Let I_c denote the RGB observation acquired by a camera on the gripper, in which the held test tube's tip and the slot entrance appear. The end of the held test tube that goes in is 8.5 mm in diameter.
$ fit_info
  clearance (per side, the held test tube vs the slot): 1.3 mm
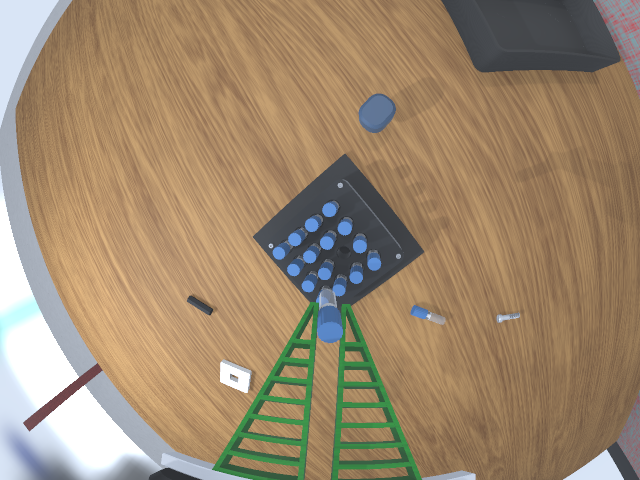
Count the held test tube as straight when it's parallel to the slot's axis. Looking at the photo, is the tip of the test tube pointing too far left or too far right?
It's pointing too far left.
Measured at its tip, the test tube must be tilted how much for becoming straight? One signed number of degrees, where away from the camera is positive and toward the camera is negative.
-4°
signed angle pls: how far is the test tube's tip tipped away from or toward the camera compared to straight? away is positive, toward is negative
+4°
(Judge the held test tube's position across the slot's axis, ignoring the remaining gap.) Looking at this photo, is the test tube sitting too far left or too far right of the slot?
It's sitting too far left.
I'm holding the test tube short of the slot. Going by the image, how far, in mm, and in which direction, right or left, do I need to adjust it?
2.3 mm, right
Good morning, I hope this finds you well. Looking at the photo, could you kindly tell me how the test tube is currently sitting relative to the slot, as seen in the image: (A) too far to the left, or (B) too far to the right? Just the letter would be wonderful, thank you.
A
